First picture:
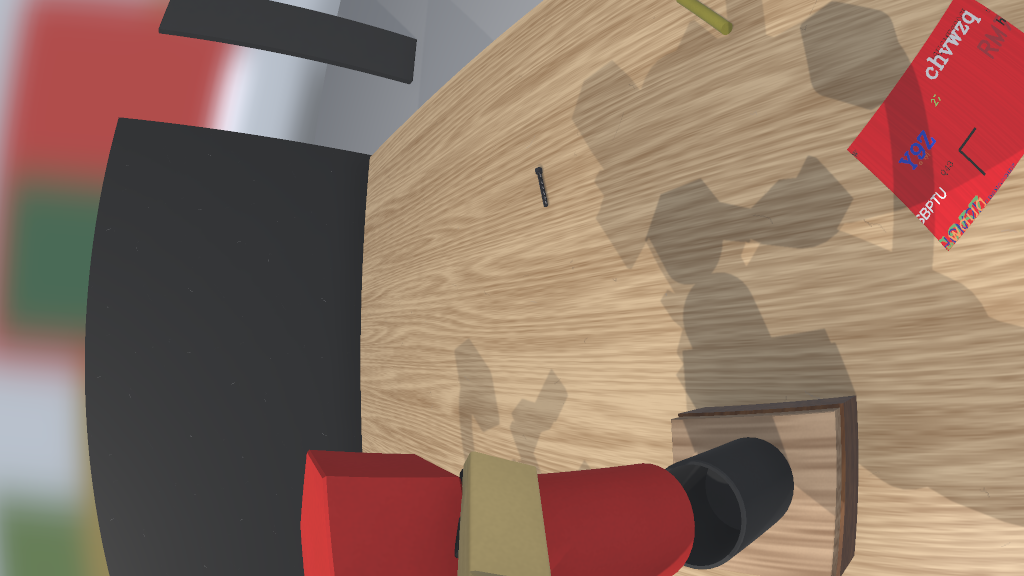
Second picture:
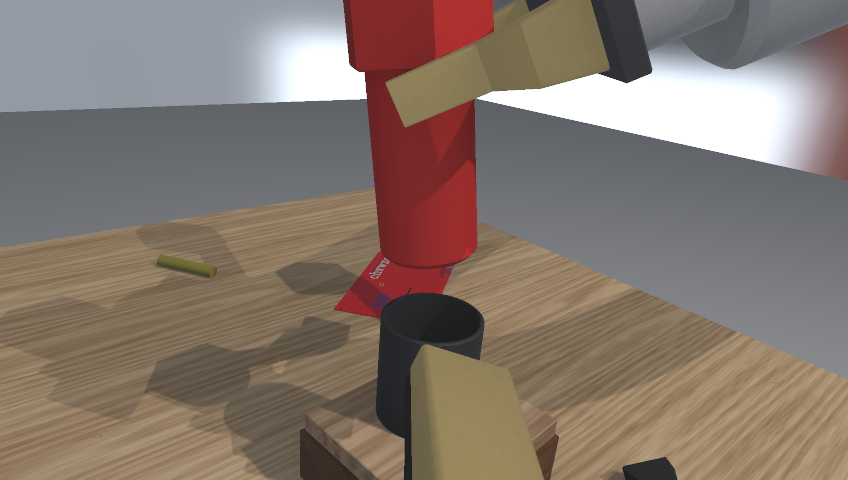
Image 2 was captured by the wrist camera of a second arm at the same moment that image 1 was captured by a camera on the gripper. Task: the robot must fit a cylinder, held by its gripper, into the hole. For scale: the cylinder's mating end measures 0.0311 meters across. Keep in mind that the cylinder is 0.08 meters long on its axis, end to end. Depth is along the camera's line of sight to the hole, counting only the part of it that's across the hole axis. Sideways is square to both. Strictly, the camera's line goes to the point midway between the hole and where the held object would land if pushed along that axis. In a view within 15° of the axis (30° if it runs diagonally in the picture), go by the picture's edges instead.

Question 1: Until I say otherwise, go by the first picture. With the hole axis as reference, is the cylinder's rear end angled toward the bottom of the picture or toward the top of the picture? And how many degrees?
7° up
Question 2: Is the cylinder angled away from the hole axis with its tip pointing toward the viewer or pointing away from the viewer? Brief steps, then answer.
If it were straight, the cylinder would be seen about 42° from end-on
It's seen about 44° from end-on
Its rear end leans 44 - 42 = 2° away from the viewer, so its tip points toward the viewer
Answer: Toward
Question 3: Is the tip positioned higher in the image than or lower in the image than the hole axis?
Higher
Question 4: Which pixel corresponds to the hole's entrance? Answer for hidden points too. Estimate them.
(693, 516)
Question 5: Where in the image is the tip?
(651, 521)
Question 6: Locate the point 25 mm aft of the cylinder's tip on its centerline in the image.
(573, 539)
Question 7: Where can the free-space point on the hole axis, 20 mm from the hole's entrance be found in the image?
(651, 537)
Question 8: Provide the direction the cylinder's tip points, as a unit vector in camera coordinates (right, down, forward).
[0.86, 0.15, 0.49]
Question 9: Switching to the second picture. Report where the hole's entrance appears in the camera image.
(432, 316)
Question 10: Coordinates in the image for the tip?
(429, 251)
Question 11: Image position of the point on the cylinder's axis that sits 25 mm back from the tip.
(424, 176)
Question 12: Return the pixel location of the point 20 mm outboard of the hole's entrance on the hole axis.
(438, 261)
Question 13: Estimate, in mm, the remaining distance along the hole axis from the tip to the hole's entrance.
21.2 mm
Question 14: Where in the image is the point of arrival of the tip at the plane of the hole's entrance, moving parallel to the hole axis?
(423, 309)
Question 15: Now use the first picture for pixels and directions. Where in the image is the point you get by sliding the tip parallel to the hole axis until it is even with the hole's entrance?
(695, 500)
